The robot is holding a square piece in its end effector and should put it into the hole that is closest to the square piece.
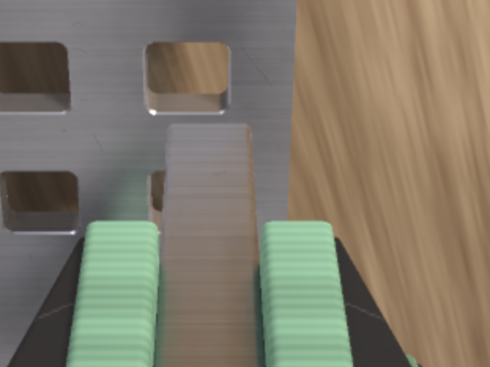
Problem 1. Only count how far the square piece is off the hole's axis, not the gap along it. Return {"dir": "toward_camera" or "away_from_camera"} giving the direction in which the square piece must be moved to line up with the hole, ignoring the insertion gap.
{"dir": "away_from_camera"}

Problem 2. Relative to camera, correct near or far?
Far

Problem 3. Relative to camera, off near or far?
Near

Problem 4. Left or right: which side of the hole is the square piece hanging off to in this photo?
right

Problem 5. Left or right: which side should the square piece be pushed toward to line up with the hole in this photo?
left
